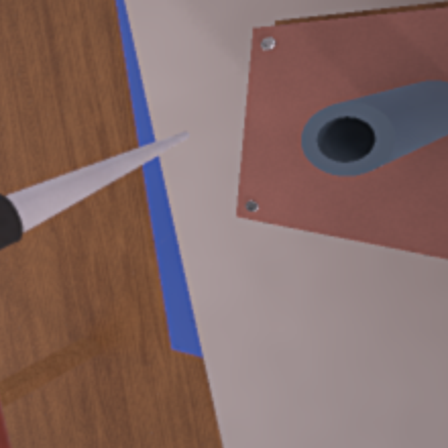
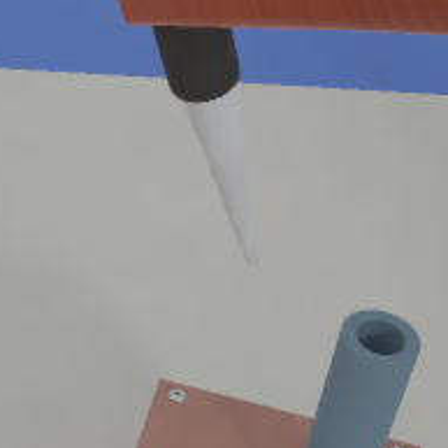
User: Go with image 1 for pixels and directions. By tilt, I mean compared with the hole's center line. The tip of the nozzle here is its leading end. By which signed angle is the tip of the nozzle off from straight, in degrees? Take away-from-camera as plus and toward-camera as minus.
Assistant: -20°
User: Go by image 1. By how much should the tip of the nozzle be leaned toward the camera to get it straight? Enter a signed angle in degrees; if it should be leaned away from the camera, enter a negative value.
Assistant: -20°
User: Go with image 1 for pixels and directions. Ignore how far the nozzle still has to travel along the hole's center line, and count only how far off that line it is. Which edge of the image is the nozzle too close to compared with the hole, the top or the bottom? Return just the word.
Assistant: top
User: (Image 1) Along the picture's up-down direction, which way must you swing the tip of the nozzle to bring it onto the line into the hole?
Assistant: Downward
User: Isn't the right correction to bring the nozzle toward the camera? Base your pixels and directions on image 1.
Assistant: Yes
